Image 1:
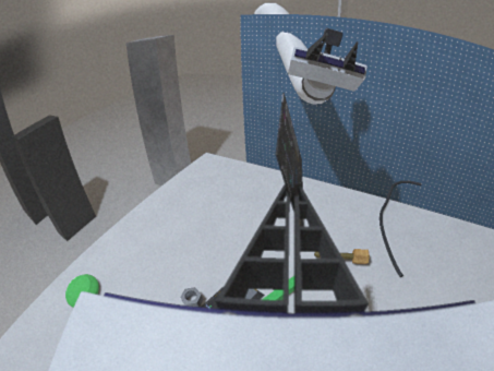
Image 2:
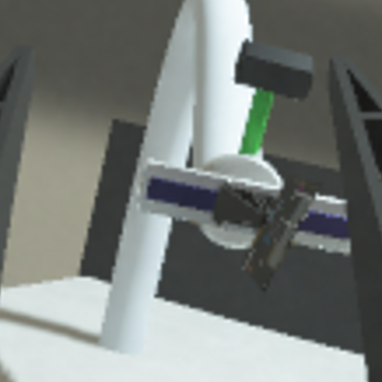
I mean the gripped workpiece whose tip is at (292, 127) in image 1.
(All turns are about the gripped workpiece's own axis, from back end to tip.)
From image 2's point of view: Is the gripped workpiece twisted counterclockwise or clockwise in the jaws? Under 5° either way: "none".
Clockwise
